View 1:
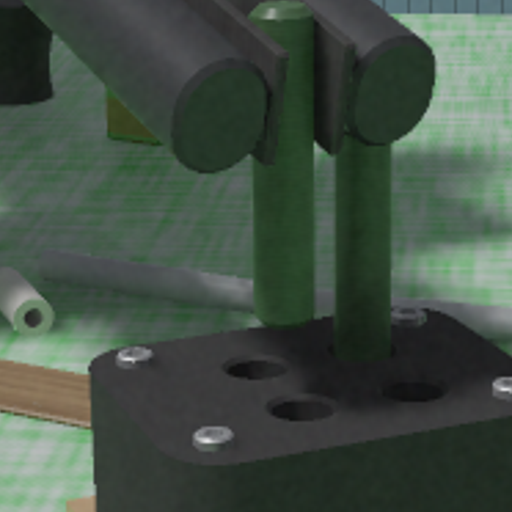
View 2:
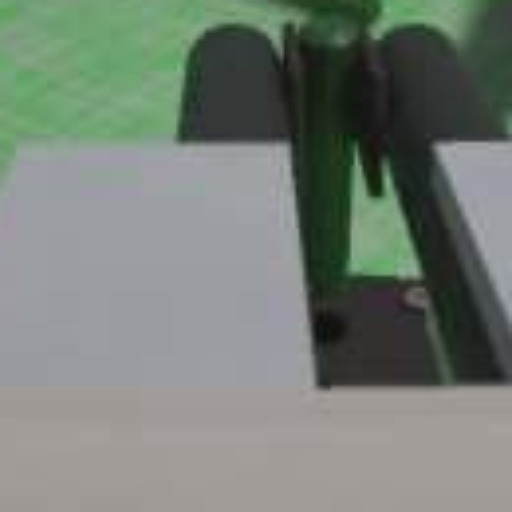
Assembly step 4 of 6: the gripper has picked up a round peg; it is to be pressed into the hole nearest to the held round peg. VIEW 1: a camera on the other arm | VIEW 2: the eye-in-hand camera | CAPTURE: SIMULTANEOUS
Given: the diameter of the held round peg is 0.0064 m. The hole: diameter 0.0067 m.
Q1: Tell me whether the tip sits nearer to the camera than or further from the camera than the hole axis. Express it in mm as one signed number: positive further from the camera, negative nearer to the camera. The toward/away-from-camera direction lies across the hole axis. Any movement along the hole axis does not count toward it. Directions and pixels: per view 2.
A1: -3.9

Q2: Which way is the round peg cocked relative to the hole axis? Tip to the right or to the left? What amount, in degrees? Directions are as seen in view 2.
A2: 0 degrees
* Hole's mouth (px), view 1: [302, 407]
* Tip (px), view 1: [284, 322]
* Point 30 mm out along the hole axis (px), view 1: [300, 130]
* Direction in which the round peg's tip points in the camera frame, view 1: [0.02, 0.94, 0.35]
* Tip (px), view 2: [319, 288]
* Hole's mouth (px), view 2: [317, 325]
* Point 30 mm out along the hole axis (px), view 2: [325, 107]
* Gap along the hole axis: 8.3 mm
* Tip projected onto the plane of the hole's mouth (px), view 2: [317, 345]
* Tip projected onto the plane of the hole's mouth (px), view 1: [285, 394]
